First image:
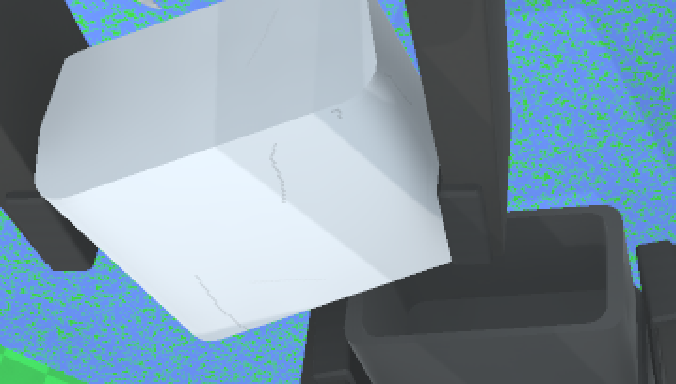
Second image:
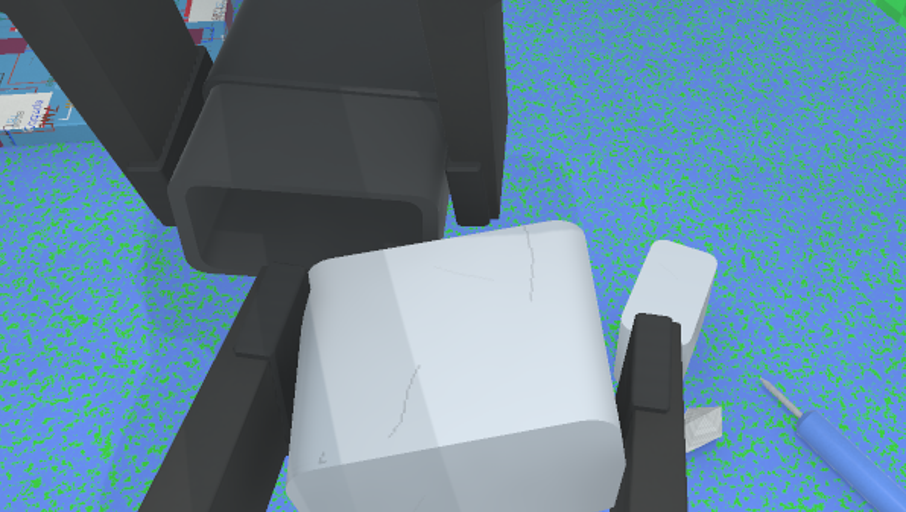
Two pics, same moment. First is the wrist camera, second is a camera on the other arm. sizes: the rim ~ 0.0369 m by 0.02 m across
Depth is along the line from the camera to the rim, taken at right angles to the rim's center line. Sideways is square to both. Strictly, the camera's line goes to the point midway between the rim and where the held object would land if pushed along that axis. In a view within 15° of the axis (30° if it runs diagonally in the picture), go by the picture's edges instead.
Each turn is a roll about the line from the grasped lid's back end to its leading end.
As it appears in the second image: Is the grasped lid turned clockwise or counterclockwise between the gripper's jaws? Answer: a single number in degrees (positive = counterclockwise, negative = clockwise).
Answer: 12.7

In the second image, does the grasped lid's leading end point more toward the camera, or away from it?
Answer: away

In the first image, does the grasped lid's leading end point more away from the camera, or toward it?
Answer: away
